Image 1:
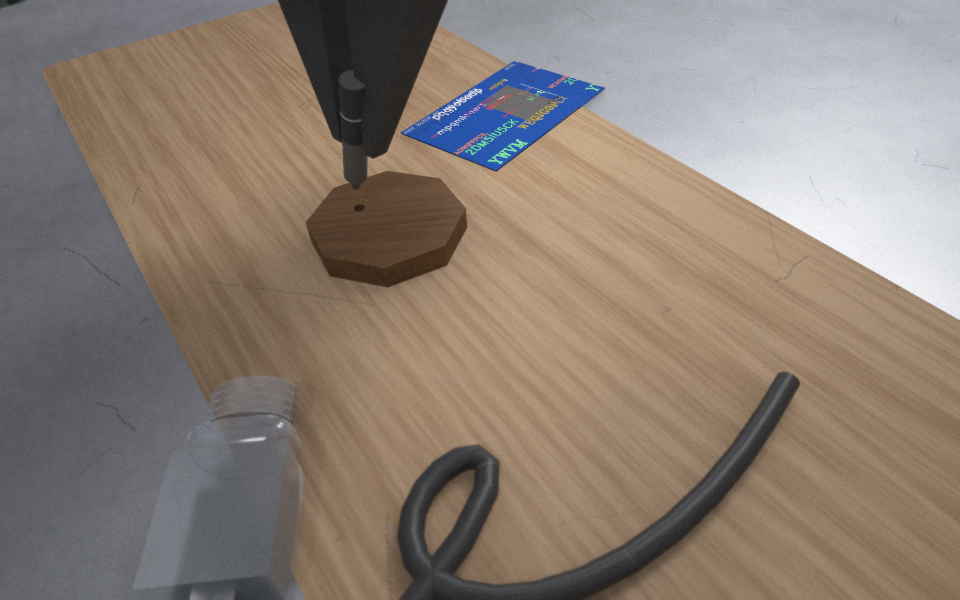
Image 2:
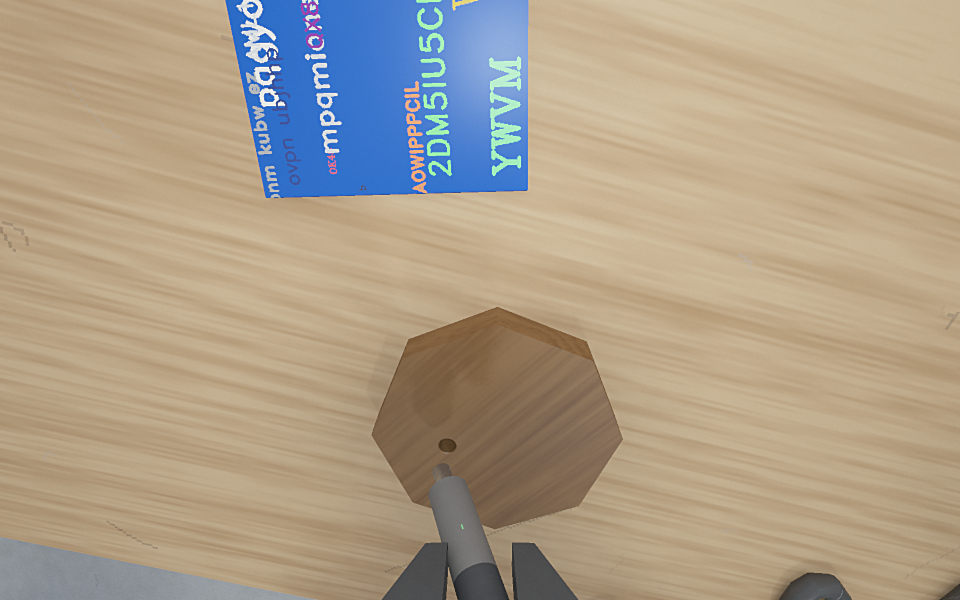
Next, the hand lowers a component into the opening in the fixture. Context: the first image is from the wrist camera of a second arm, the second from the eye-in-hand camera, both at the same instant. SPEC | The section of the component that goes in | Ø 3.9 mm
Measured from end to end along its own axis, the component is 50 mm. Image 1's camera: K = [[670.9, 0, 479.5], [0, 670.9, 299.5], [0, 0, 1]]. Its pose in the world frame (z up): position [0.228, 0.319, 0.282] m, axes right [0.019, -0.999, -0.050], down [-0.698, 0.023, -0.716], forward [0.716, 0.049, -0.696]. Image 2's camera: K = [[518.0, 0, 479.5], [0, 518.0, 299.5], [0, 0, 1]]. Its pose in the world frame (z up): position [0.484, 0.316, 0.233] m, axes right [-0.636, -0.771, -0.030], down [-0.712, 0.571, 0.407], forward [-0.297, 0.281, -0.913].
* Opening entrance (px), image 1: [359, 207]
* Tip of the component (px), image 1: [355, 185]
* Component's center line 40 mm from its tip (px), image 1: [353, 104]
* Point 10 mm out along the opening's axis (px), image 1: [354, 185]
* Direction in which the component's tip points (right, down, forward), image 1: [-0.14, 0.48, 0.87]
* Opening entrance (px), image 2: [447, 446]
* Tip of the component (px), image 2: [441, 469]
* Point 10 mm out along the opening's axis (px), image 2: [443, 476]
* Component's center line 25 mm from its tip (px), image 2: [474, 573]
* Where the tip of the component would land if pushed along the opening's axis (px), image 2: [444, 442]
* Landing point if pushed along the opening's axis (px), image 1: [360, 205]
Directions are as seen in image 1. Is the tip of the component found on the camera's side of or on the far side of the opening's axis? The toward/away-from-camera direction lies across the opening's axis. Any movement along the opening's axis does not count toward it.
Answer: Far side
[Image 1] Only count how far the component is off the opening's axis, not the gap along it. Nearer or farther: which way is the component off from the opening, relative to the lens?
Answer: Farther
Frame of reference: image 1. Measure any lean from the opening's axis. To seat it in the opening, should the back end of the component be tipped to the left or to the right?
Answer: left
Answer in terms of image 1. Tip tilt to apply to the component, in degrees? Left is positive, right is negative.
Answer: -7°
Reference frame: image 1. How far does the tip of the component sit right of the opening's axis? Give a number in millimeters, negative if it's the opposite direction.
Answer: 0.6
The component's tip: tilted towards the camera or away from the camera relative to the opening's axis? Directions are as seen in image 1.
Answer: Away
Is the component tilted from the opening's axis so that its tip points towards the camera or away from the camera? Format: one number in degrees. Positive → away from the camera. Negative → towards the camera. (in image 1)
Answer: 19
